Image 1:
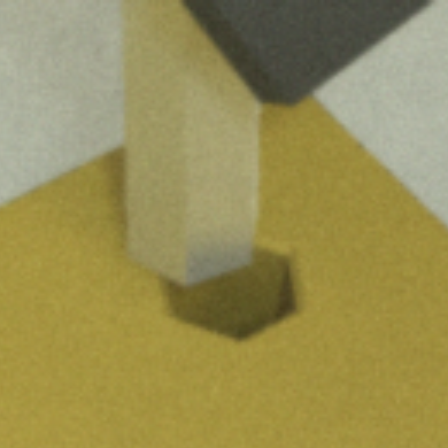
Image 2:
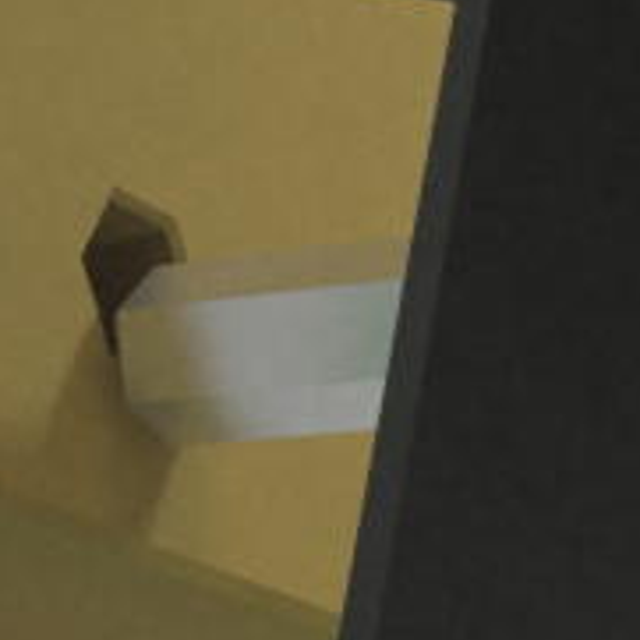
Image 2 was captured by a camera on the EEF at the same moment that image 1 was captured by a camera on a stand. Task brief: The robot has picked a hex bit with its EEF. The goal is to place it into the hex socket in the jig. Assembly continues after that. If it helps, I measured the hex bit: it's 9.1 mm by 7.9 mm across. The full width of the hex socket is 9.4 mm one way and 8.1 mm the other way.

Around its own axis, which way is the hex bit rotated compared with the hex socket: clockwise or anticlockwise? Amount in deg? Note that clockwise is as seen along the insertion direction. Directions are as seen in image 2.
12 degrees clockwise
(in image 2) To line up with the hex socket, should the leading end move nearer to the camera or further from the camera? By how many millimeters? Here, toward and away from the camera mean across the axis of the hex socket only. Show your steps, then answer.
Image 2: leading end at (154, 358), hex socket at (144, 287)
Image 1: leading end at (192, 240), hex socket at (230, 281)
Let g be the gap along the axis, d the offset away from image 2's camera, and s the offset downward in image 2
s ≈ 3.6 mm
In image 2 it looks -0.4 mm out along the axis: 0.82 g + 0.58 d - 0.01 s = -0.4
In image 1 it looks 2.2 mm out along the axis: 0.67 g - 0.69 d + 0.26 s = 2.2
Solving: g = 0.5 mm, d = -1.3 mm
=> 1.3 mm further
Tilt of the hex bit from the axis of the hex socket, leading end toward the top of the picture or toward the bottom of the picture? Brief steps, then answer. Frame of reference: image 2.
Leading end at (154, 358)
10 mm back along its center line: (322, 340)
If it were straight, that would be at (314, 321)
The difference has a component of 20.6 px toward the bottom of the picture
At about 20.51 px/mm, that's 20.6 / 20.51 = 1.0 mm
Its back end leans asin(1.0 / 10) = 6° that way, so its leading end points toward the top of the picture
=> up
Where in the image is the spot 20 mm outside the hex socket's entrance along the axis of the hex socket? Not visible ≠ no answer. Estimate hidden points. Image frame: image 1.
(271, 53)
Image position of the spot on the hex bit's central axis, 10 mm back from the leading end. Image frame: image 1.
(192, 129)
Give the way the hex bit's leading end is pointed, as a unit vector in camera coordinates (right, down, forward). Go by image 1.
[0.14, 0.54, 0.83]
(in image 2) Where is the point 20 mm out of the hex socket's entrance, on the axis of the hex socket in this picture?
(473, 205)
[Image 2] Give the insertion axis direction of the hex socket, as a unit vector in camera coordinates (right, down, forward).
[-0.84, 0.07, 0.53]
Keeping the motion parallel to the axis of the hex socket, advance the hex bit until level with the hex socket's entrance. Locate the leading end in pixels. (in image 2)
(146, 359)
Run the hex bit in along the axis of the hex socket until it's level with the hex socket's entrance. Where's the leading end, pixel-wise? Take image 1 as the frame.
(191, 245)
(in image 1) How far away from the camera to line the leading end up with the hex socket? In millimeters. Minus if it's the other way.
-2.6
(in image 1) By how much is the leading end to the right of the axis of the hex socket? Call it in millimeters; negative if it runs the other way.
-2.9
